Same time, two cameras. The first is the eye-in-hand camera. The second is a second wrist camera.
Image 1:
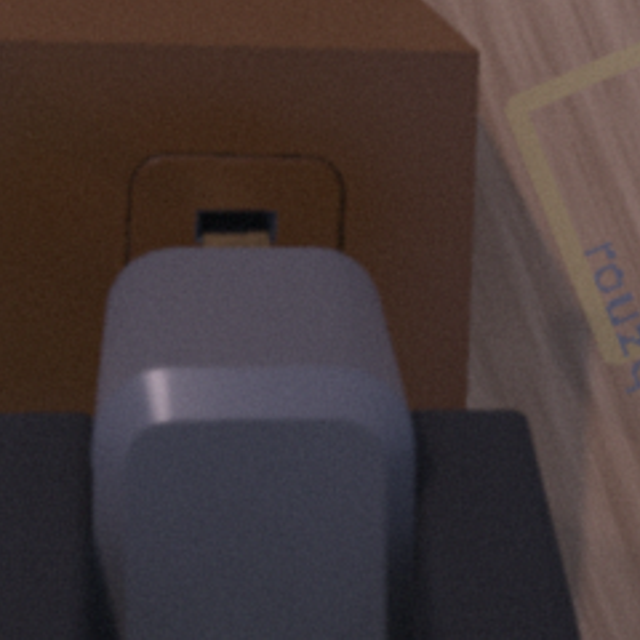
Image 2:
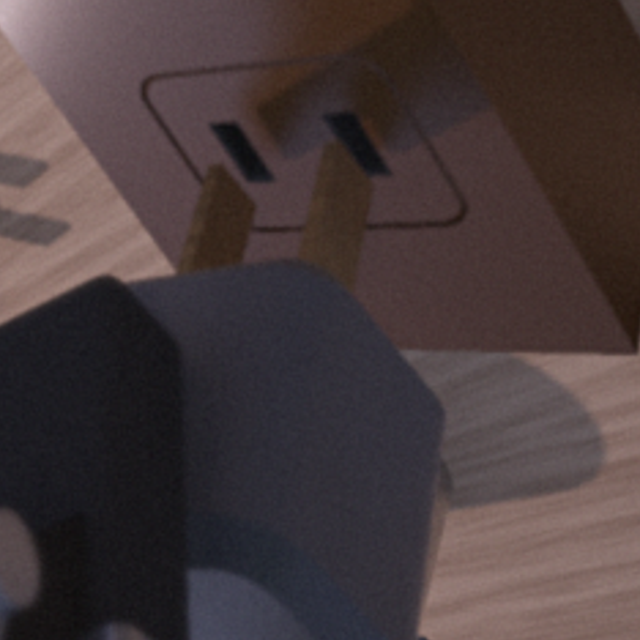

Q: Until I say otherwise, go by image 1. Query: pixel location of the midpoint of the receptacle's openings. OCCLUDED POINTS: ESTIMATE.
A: (233, 290)
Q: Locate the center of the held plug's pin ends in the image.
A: (236, 302)
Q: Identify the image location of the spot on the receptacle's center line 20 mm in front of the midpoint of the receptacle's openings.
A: (255, 383)
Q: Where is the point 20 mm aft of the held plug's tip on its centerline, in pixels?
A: (244, 419)
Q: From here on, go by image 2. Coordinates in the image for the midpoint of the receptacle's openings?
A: (298, 149)
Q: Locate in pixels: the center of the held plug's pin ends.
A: (290, 171)
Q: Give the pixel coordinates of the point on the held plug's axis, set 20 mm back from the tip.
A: (239, 374)
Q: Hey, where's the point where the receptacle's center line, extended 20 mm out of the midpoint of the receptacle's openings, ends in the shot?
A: (224, 337)
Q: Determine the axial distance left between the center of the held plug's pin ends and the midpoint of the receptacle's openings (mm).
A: 2.6
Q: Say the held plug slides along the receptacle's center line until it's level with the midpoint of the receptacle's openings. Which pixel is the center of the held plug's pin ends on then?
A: (299, 149)
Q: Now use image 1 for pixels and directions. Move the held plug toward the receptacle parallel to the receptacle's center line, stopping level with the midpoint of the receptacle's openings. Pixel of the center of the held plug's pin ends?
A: (233, 291)
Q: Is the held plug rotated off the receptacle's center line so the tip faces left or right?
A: right
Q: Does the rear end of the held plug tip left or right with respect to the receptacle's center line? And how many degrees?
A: 5 degrees left
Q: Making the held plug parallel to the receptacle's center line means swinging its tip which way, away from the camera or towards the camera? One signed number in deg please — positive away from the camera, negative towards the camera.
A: 4
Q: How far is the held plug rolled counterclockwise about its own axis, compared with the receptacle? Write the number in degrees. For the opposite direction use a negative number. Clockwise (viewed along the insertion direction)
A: 3
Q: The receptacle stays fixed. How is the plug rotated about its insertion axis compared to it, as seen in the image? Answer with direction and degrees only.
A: counterclockwise 3 degrees
